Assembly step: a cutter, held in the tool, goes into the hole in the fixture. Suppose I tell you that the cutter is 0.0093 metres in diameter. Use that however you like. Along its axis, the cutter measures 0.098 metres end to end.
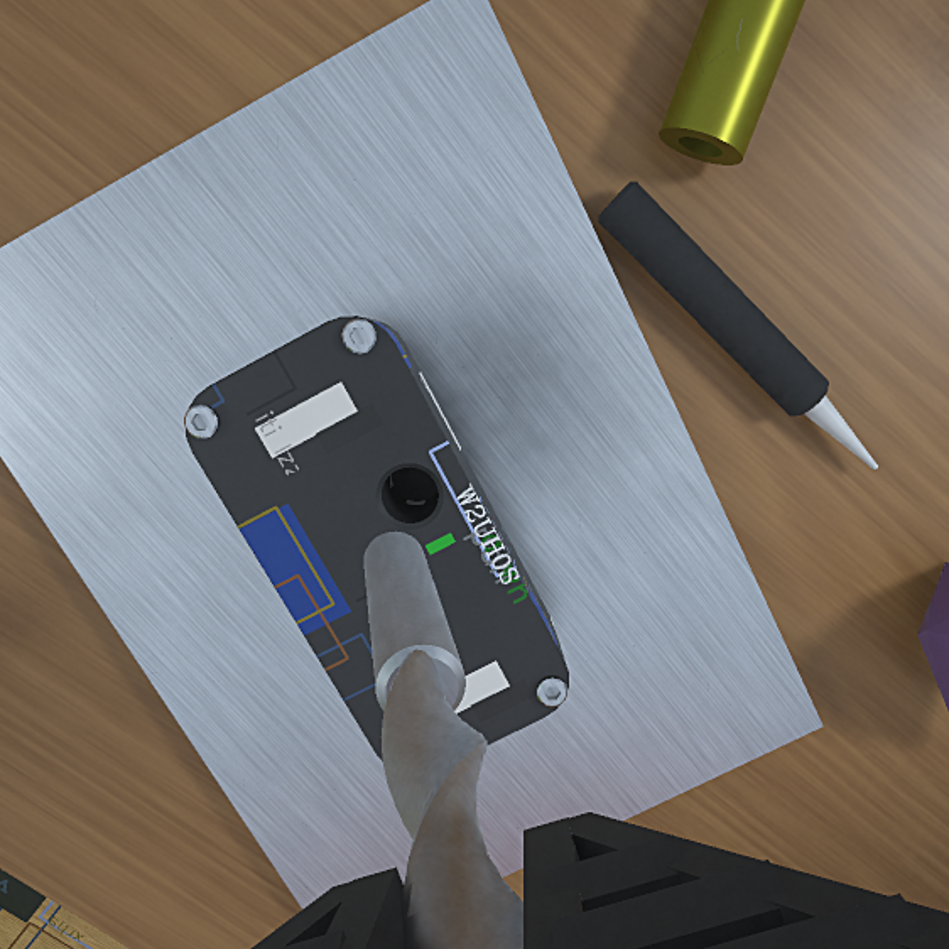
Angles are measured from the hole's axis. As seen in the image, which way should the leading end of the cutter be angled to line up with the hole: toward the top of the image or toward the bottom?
bottom

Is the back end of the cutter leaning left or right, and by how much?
Right, 9°

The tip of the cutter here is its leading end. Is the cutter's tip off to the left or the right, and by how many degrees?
The left, 9°

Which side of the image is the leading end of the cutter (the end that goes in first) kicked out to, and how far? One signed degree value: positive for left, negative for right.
9°

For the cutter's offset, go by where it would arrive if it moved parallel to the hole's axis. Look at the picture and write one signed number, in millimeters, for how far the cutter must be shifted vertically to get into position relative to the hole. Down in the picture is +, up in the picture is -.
-1 mm
